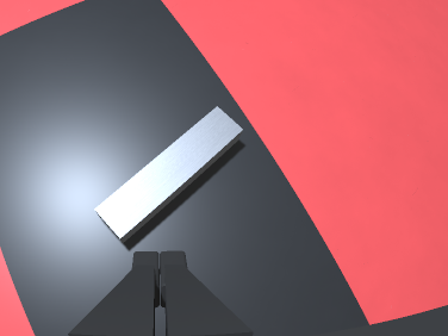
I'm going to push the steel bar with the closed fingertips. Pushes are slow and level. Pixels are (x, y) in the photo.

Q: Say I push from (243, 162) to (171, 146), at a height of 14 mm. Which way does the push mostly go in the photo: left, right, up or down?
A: left

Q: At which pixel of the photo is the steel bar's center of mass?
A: (172, 172)

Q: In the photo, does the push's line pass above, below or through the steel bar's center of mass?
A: Above it

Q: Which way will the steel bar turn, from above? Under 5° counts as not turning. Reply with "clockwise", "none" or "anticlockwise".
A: anticlockwise
